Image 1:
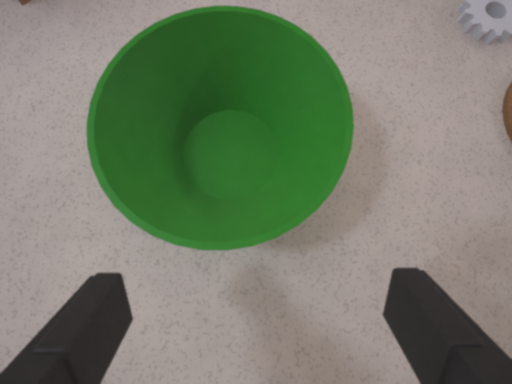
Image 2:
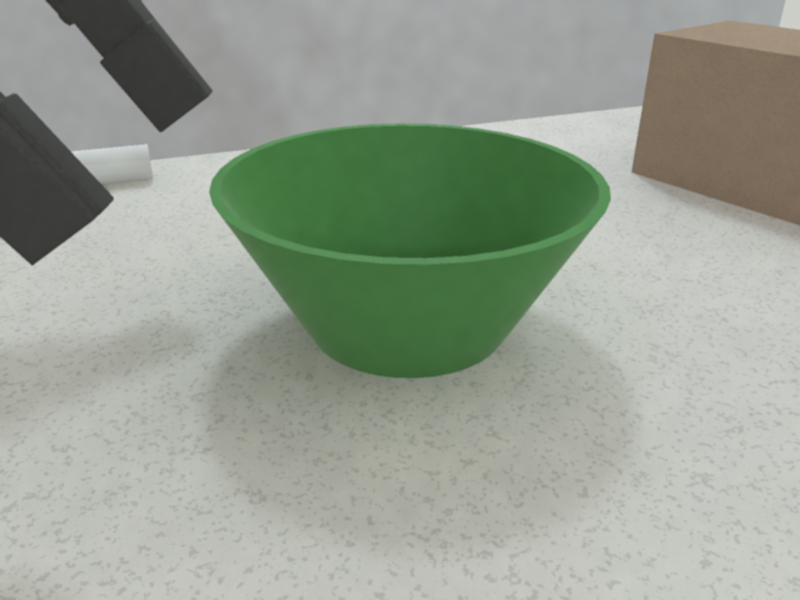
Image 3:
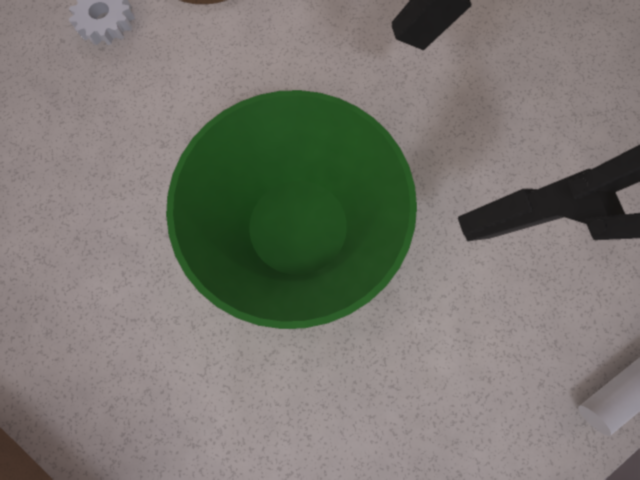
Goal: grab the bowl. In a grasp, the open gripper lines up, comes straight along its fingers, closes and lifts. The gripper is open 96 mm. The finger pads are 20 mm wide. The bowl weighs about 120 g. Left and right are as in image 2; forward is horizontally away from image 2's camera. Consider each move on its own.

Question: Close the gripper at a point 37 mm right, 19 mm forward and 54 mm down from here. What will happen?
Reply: It slips out as the fingers close.

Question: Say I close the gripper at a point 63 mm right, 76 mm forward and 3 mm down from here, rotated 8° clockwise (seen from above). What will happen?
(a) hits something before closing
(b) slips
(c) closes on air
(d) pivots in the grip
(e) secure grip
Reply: c

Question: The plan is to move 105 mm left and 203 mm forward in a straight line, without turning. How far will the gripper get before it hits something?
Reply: All the way

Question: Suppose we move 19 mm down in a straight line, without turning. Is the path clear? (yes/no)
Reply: yes
